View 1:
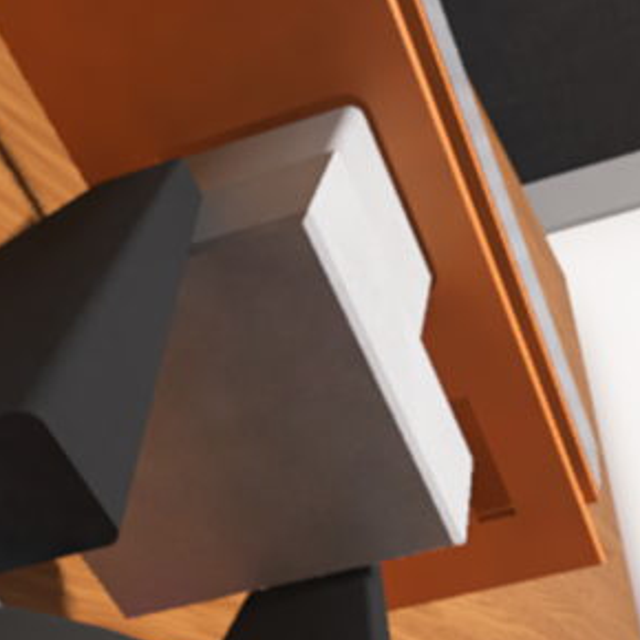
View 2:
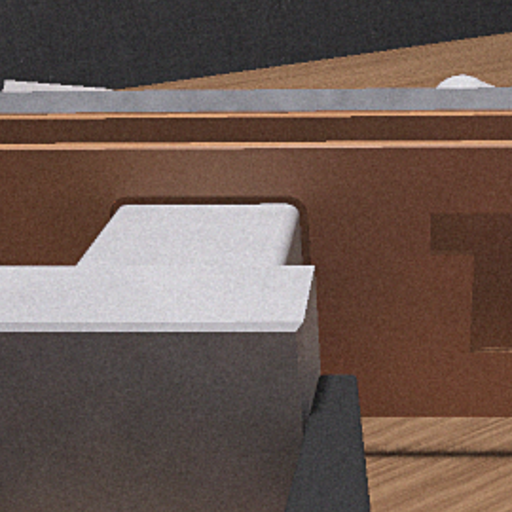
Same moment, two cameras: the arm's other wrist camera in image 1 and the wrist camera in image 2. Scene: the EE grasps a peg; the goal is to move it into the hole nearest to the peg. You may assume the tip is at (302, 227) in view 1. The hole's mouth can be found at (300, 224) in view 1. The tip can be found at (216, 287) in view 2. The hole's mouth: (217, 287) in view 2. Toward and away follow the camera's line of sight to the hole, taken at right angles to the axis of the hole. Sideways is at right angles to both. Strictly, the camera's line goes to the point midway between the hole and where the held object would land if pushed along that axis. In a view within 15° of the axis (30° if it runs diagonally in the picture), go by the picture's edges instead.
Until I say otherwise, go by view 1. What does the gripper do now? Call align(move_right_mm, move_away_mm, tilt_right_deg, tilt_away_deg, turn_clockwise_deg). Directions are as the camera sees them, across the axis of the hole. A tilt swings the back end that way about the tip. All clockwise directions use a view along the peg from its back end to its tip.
align(-0.5, 0.3, 0, 0, 0)
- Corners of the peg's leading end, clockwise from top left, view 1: (162, 164), (357, 102), (433, 286), (253, 336)
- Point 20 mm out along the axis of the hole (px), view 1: (277, 275)
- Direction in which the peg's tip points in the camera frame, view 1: [0.03, -0.51, 0.86]
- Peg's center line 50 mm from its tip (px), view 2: (162, 422)
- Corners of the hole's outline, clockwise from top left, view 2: (106, 196), (306, 195), (317, 368), (137, 368)
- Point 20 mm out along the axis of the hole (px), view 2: (199, 331)
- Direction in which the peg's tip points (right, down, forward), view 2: [0.02, -0.52, 0.86]
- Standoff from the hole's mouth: 1.4 mm
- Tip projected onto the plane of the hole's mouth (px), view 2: (217, 284)
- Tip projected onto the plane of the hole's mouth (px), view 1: (303, 224)
